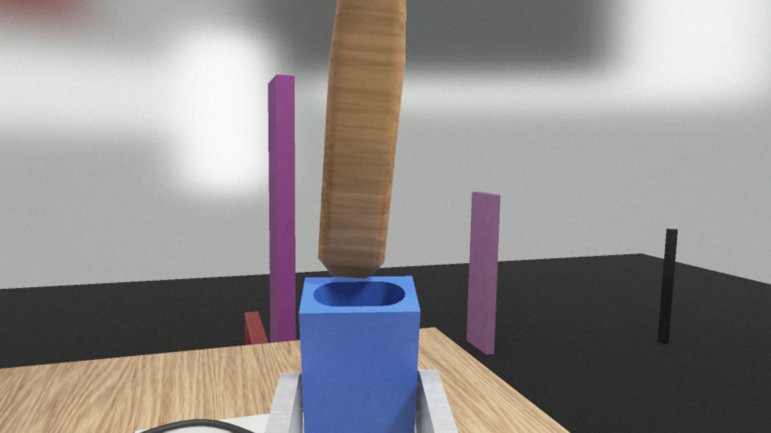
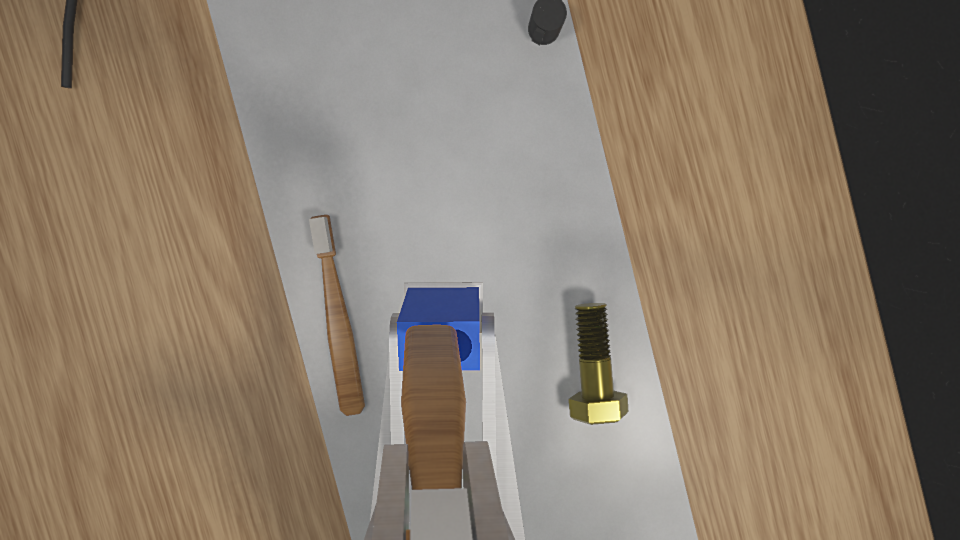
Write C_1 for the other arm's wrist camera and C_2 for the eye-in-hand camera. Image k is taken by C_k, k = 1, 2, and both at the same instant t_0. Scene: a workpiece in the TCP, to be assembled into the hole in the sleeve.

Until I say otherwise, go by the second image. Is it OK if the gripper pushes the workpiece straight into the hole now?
Not yet. Tilt the workpiece's tail end 4° left, pivoting on its leading end. Move the workpiece 3.2 mm right and 5.8 mm away from the camera. Then push it straight in.
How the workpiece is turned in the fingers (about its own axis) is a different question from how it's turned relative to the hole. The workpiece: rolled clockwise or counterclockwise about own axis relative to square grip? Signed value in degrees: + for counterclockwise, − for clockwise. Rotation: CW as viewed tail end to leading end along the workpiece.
-1
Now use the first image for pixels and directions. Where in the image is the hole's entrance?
[359, 293]
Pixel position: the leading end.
[350, 273]
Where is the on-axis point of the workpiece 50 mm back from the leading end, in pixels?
[367, 59]
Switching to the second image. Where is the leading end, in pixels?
[430, 330]
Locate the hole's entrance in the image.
[438, 346]
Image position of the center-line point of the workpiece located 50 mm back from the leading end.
[433, 404]
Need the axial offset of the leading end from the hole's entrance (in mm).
1.9 mm
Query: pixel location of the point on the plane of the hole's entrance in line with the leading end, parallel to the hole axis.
[431, 328]
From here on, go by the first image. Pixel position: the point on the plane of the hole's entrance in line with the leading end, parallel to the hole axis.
[350, 281]
